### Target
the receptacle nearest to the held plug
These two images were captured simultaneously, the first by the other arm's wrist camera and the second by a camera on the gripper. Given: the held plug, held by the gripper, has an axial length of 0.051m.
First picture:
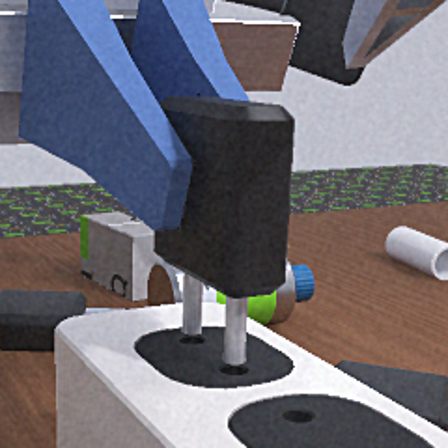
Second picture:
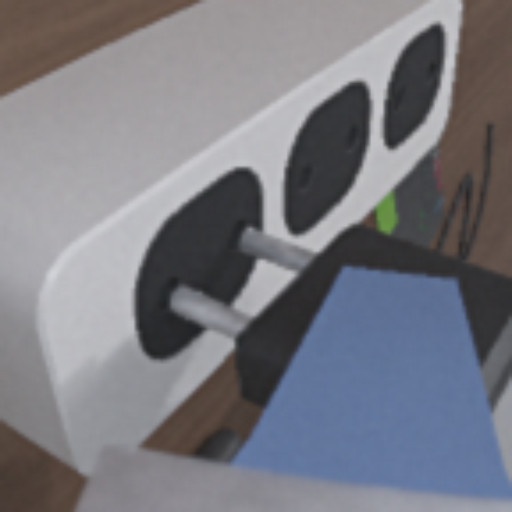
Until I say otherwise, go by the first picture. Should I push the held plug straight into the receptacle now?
Yes. It's lined up and straight, so slide it straight in.
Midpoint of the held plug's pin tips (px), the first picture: (211, 347)
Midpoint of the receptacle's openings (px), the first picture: (211, 353)
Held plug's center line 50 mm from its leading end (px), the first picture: (220, 106)
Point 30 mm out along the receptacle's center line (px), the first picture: (216, 214)
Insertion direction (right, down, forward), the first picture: [-0.02, 0.96, 0.27]
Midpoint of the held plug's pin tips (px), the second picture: (212, 266)
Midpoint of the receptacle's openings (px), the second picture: (205, 264)
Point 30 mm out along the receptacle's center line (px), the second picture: (364, 330)
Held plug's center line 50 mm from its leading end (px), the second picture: (495, 382)
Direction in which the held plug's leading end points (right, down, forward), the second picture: [-0.89, -0.31, 0.35]
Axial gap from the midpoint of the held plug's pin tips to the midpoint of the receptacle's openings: 1.4 mm
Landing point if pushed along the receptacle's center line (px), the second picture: (205, 264)
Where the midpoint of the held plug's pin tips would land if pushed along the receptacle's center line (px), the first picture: (211, 353)
